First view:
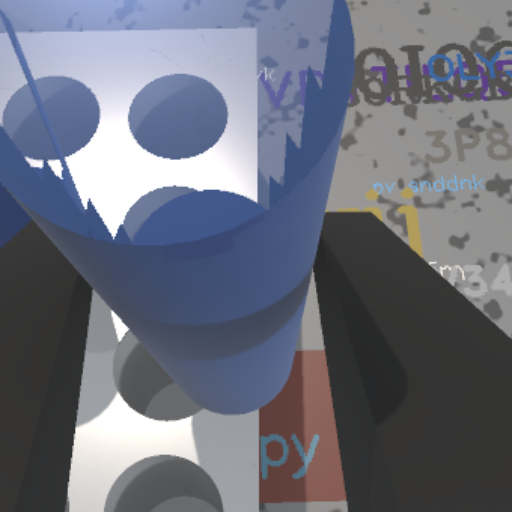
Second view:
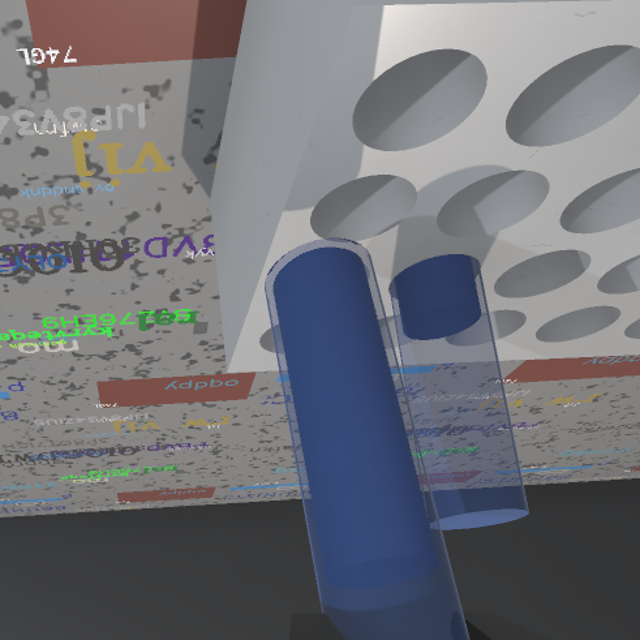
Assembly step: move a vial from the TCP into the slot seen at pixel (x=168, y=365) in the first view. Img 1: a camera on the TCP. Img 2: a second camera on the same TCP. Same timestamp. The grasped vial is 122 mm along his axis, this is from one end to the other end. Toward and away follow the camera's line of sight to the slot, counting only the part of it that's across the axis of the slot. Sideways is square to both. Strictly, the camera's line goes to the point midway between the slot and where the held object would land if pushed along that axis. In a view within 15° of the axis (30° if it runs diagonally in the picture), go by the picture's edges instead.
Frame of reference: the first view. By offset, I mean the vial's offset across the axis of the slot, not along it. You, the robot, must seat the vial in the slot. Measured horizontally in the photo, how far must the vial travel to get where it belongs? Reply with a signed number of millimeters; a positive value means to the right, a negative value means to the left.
-12.5 mm
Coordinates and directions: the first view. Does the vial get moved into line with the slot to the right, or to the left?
left
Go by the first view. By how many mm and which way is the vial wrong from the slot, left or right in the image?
12.5 mm right
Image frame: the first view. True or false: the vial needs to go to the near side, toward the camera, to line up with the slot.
False
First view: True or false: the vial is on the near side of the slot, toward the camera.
True
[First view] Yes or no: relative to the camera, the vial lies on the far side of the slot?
No
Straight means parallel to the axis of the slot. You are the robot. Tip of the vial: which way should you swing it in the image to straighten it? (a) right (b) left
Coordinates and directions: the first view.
b
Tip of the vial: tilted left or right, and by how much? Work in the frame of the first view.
Right by 2°
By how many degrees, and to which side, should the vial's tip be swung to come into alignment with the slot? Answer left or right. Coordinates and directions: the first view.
2 degrees, left
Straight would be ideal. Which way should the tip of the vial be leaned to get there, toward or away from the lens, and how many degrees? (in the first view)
Toward the lens, 9°
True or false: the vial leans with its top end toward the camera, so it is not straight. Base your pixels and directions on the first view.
True
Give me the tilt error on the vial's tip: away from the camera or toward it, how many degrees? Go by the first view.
Away from the camera, 9°
